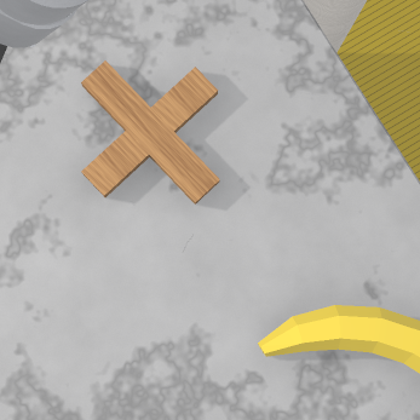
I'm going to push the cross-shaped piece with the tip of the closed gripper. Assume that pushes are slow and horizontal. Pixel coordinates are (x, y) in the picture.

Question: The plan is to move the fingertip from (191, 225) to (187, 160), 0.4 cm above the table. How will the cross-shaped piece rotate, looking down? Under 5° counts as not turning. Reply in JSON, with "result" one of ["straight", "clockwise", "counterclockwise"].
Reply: {"result": "counterclockwise"}
